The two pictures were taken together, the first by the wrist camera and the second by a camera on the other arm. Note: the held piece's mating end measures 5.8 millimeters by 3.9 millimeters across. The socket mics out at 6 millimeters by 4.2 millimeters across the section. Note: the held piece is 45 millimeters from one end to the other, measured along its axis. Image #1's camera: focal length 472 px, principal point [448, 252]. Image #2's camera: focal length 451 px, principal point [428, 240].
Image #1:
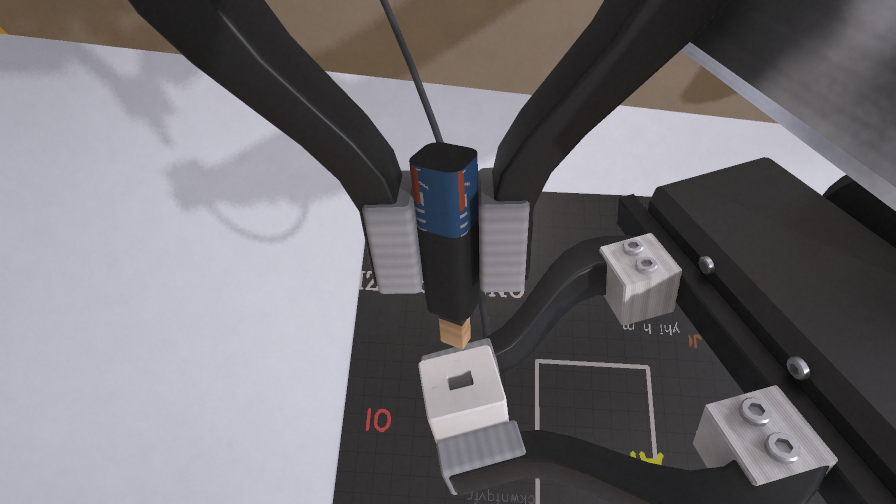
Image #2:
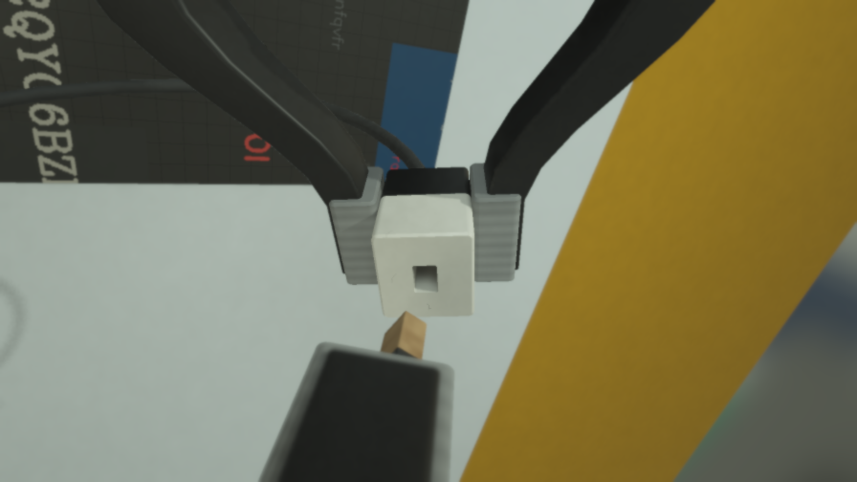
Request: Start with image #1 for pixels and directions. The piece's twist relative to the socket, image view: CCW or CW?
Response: CW

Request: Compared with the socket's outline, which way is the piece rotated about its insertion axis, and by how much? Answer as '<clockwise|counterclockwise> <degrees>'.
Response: clockwise 39

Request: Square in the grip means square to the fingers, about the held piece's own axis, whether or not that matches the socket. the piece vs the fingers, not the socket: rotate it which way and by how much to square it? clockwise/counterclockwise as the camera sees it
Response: counterclockwise, 26°

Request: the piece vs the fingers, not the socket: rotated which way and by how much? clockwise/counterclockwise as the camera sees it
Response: clockwise, 26°

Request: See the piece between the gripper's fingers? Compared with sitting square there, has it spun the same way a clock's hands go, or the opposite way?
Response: It has spun the same way as a clock's hands, by 26°.

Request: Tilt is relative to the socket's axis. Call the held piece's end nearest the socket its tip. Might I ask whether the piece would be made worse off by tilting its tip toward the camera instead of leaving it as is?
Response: Yes

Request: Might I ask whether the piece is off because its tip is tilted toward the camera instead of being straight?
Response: Yes

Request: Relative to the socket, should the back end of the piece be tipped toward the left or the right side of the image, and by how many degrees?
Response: Toward the left side, 6 degrees

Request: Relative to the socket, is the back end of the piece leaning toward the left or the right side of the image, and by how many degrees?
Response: Toward the right side, 6 degrees

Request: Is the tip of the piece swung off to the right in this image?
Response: No.

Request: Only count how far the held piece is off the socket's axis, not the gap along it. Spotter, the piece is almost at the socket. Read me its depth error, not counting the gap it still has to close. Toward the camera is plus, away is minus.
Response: -2.4 mm

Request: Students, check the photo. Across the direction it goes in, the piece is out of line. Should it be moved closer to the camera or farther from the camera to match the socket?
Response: Closer

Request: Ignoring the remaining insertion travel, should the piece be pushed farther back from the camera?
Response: No.

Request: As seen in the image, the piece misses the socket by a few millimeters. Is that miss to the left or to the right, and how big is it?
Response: To the right, 1.1 mm

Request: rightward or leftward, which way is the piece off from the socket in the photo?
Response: rightward

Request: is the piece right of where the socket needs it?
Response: yes
